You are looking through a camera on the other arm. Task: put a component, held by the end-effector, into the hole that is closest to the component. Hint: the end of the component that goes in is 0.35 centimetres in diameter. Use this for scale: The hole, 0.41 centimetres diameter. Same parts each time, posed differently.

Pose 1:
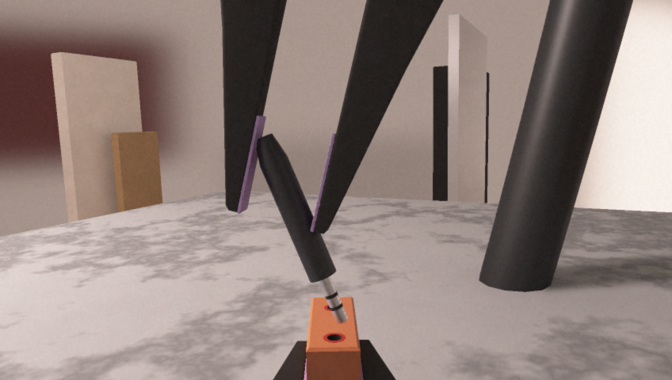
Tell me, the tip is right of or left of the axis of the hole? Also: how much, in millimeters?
2.4 mm right

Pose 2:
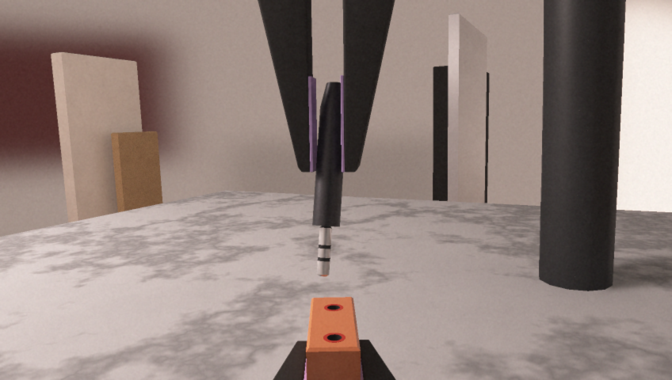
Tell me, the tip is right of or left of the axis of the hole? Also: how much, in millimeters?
2.9 mm left

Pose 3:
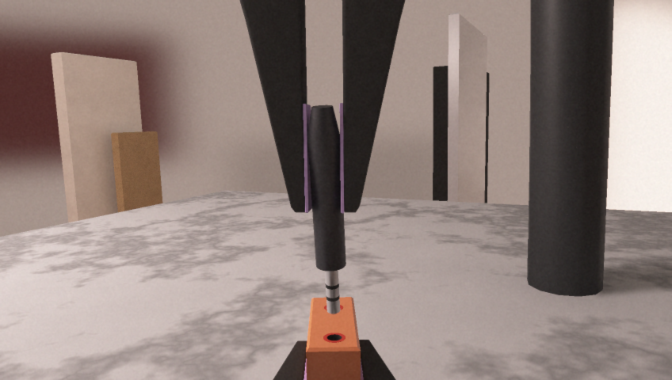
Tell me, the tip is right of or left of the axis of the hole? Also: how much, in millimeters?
0.0 mm

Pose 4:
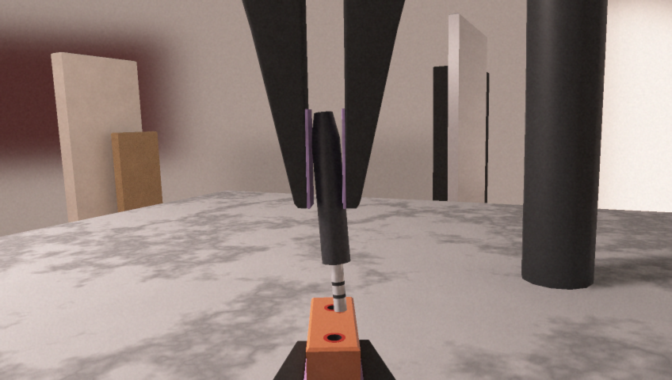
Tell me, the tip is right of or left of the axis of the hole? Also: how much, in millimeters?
1.9 mm right

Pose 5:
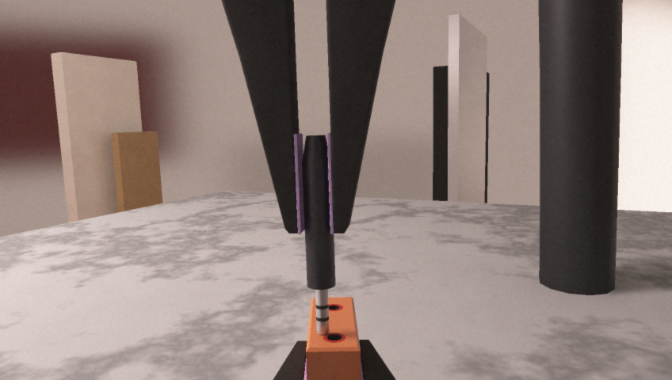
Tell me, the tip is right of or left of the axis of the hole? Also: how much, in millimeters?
3.0 mm left

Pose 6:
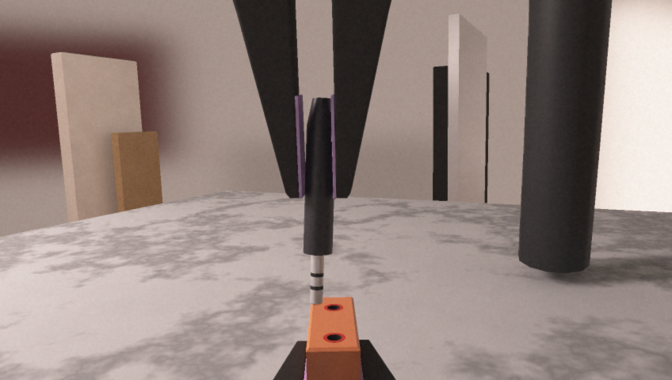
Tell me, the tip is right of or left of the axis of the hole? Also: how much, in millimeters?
4.7 mm left

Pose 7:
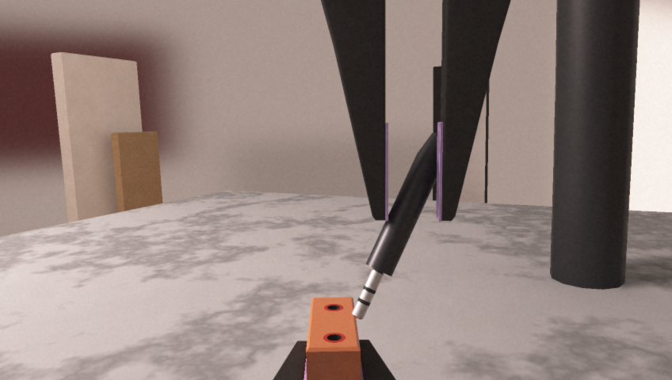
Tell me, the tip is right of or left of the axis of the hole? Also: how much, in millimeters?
6.1 mm right

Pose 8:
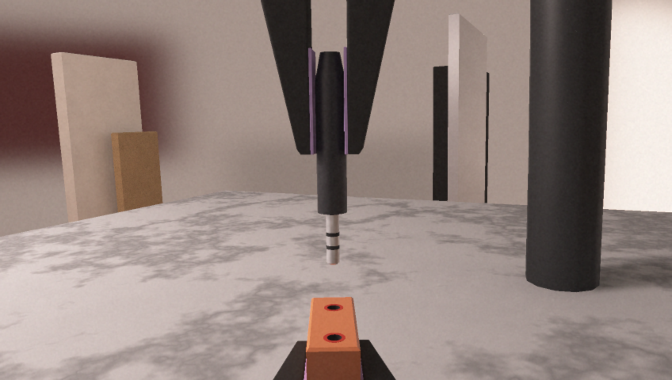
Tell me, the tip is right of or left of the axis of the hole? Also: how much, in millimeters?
0.0 mm
